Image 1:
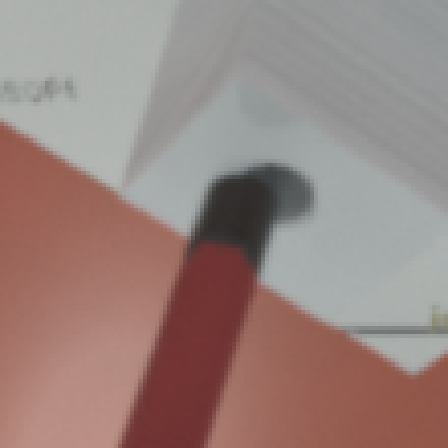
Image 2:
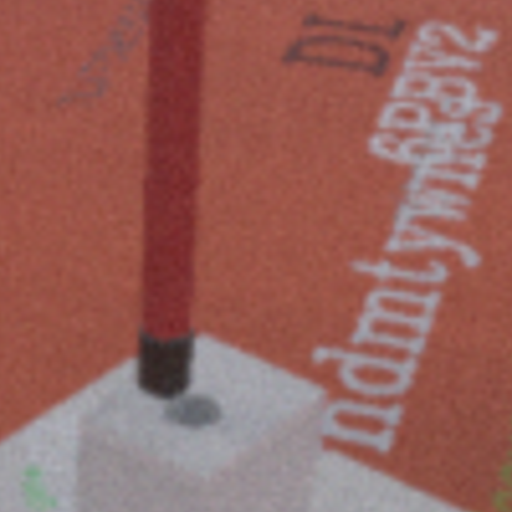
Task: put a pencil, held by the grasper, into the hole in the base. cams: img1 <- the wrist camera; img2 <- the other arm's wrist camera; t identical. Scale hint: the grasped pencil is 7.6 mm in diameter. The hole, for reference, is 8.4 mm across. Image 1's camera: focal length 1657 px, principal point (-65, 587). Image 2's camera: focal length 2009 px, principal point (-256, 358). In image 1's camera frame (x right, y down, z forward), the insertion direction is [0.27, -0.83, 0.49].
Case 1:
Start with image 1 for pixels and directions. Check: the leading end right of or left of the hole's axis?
Left
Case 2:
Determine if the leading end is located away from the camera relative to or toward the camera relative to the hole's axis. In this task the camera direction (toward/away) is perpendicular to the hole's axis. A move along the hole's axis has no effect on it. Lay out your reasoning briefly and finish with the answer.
Image 1: leading end at (243, 196), hole at (272, 198)
Image 2: leading end at (163, 387), hole at (193, 407)
Let g be the gap along the axis, d the offset away from image 1's camera, and s the offset to the right in image 1
s ≈ -2.8 mm
In image 1 it looks 0.4 mm out along the axis: 0.71 g + 0.7 d + 0.01 s = 0.4
In image 2 it looks -4.2 mm across the axis (right is positive): 0.99 d + 0.11 s = -4.2
Solving: g = 4.5 mm, d = -3.9 mm
Answer: Toward
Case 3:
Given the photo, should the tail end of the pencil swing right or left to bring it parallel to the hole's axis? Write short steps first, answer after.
Leading end at (243, 196)
30 mm back along its center line: (170, 420)
If it were straight, that would be at (184, 430)
The difference has a component of 14.9 px left
At about 11.0 px/mm, that's 14.9 / 11.0 = 1.4 mm
Its tail end leans asin(1.4 / 30) = 3° that way, so its leading end points right
Answer: Right
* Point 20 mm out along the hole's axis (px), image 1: (236, 344)
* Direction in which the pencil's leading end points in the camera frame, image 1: [0.32, -0.80, 0.51]
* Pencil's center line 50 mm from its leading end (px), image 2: (176, 64)
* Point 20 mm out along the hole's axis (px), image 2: (204, 286)
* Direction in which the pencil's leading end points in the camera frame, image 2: [0.09, 0.81, 0.57]
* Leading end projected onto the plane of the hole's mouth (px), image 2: (161, 413)
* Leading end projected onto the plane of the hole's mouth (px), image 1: (251, 165)
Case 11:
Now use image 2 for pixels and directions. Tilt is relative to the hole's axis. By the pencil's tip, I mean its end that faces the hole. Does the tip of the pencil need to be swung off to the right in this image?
No.
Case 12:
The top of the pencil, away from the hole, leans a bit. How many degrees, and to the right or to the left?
2° to the left
